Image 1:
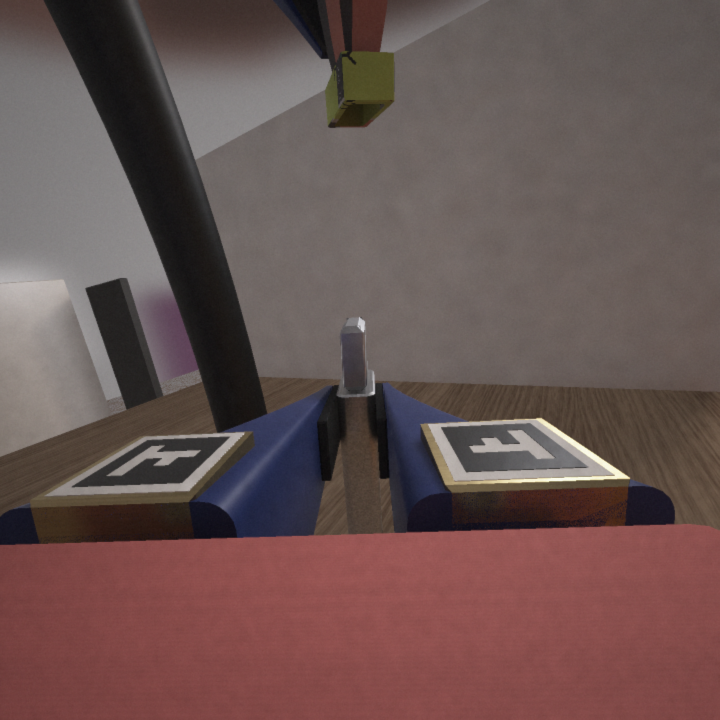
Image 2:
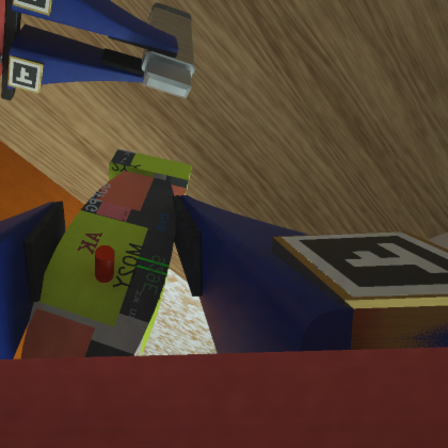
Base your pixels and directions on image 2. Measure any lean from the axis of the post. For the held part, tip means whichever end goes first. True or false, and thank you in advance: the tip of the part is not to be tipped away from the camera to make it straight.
True
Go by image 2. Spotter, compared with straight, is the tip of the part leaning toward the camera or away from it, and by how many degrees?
Away from the camera, 3°
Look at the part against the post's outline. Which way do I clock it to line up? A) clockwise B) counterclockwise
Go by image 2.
A
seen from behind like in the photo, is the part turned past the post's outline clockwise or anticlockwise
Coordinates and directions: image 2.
anticlockwise
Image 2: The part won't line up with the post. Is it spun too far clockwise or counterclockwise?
It's spun 14° too far counterclockwise.
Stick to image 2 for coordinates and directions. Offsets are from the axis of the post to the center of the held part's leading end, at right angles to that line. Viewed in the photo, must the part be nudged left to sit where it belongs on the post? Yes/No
No
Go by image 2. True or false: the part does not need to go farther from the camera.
True
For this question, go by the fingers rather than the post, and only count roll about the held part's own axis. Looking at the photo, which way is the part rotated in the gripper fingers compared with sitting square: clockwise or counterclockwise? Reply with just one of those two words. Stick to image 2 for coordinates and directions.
clockwise
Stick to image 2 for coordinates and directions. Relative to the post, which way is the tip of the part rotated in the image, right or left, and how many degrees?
Right, 11 degrees
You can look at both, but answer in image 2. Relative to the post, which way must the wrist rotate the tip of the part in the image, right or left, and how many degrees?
Left, 11 degrees
